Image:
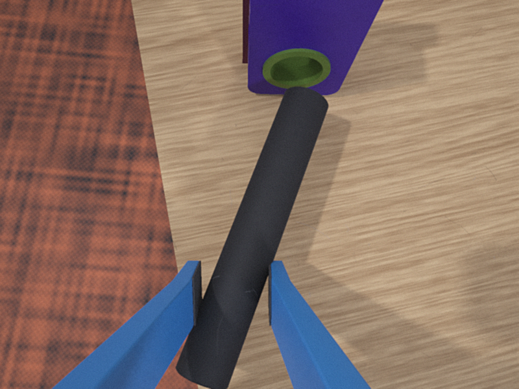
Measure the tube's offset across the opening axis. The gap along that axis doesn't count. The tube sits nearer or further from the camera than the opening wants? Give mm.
Further, 1.8 mm.

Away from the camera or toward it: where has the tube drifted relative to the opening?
Away from it

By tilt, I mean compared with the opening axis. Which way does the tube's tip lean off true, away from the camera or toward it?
Away

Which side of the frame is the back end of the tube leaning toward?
Left

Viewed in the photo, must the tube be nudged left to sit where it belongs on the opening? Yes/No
Yes

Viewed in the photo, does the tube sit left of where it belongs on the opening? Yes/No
No

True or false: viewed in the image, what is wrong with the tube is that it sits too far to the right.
True
